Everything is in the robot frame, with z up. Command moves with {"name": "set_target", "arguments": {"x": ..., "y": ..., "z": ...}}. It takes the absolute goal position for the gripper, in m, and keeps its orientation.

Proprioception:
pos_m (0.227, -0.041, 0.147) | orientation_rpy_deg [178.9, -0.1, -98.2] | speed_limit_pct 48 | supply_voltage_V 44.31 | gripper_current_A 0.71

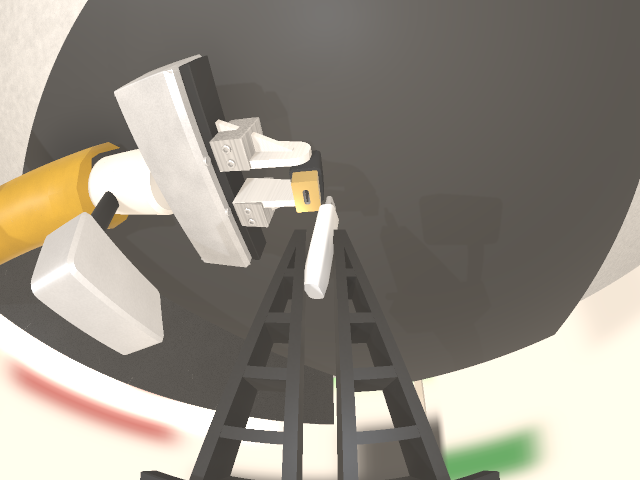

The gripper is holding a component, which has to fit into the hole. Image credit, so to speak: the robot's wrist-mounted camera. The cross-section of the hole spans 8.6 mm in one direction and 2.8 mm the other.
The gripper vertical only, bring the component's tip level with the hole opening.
{"name": "set_target", "arguments": {"x": 0.227, "y": -0.041, "z": 0.145}}
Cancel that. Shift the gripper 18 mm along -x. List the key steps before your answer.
Now at (0.227, -0.041, 0.147)
Move by (-0.018, 0.000, 0.000)
x: 0.227 - 0.018 = 0.209
y: -0.041 + 0.000 = -0.041
z: 0.147 + 0.000 = 0.147
Answer: {"name": "set_target", "arguments": {"x": 0.209, "y": -0.041, "z": 0.147}}
